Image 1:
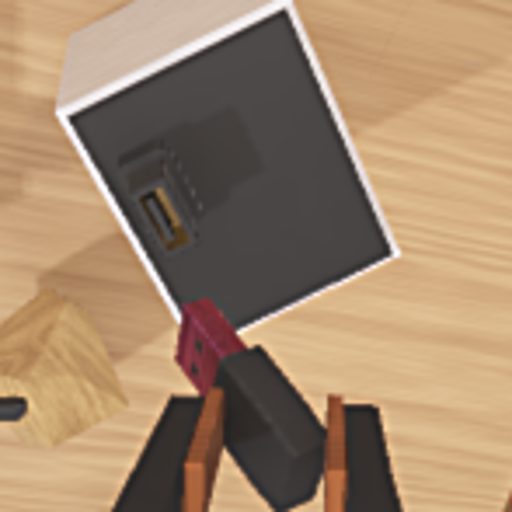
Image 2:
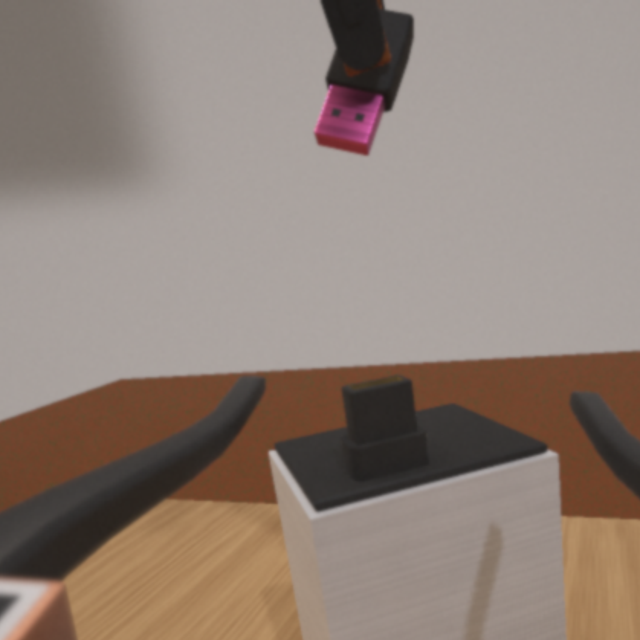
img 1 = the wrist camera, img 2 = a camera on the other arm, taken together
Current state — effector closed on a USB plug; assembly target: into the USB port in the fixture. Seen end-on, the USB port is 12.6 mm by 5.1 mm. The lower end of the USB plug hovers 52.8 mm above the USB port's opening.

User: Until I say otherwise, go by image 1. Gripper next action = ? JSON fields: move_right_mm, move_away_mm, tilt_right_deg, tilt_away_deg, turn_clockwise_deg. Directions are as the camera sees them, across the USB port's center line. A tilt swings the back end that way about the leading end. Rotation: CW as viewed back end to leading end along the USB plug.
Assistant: {"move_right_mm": -1.5, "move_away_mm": 1.0, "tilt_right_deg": -23, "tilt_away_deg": -26, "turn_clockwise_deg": -28}

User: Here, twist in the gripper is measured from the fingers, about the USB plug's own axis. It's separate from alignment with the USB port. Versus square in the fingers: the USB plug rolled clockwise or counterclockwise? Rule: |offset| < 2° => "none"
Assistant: clockwise

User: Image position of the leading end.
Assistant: [190, 328]

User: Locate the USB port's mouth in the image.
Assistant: [164, 219]

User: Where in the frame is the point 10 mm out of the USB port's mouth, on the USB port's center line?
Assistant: [167, 237]

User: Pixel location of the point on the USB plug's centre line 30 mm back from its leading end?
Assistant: [300, 473]

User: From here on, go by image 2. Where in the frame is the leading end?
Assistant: [341, 145]

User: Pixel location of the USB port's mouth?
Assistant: [376, 382]

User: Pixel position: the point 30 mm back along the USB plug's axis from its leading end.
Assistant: [382, 25]

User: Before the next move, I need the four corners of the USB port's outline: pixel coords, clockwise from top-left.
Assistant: [347, 386], [396, 376], [404, 379], [354, 389]

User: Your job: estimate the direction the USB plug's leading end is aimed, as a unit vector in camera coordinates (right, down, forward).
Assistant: [-0.31, 0.94, -0.13]

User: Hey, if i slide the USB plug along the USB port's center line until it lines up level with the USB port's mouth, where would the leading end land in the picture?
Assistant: [371, 381]

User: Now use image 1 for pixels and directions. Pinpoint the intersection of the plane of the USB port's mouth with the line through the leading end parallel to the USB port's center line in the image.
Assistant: [171, 213]

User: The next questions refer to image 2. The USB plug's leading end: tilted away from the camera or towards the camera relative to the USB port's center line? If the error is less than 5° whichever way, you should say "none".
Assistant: towards

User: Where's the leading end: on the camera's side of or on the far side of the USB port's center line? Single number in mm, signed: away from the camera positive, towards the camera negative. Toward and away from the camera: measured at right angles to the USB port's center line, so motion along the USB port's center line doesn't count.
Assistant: 1

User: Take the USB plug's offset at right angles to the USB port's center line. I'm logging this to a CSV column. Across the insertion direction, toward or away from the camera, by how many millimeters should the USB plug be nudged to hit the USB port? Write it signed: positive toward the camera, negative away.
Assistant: 1
